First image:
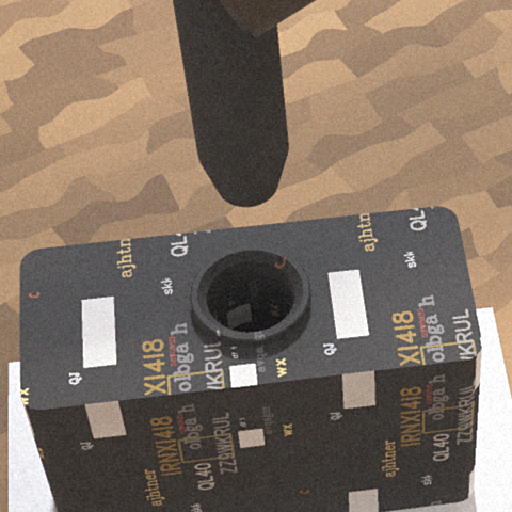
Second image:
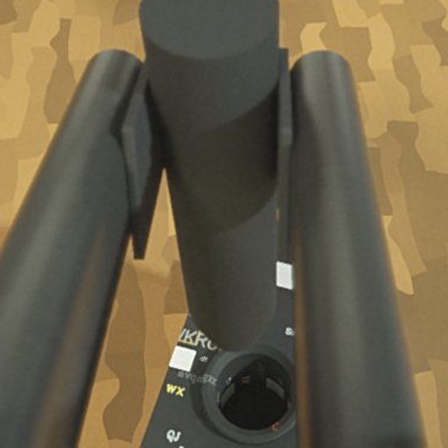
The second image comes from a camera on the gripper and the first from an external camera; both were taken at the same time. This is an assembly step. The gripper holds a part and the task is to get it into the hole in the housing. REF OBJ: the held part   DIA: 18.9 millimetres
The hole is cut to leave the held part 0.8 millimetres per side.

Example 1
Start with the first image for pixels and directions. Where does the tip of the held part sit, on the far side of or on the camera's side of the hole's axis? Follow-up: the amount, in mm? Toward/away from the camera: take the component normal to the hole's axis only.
camera's side, 3.2 mm

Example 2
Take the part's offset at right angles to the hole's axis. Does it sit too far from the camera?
No.

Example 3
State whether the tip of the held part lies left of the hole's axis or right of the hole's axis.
right

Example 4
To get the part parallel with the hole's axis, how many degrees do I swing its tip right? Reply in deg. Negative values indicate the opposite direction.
-1

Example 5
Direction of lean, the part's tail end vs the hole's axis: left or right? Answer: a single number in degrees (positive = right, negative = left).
-1
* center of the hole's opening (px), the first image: (250, 291)
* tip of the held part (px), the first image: (247, 183)
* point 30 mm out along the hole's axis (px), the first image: (240, 208)
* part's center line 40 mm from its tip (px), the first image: (230, 49)
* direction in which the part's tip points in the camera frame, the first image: [-0.01, 0.61, 0.79]
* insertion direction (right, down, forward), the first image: [-0.02, 0.62, 0.79]
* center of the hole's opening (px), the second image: (253, 387)
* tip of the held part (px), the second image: (234, 323)
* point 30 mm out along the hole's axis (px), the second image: (251, 340)
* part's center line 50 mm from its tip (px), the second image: (224, 198)
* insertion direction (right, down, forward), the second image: [0.01, 0.65, 0.76]
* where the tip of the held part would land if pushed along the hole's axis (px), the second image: (239, 392)
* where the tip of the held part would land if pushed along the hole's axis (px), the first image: (261, 301)

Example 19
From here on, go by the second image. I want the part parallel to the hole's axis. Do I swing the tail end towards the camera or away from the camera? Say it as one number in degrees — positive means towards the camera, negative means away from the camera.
1
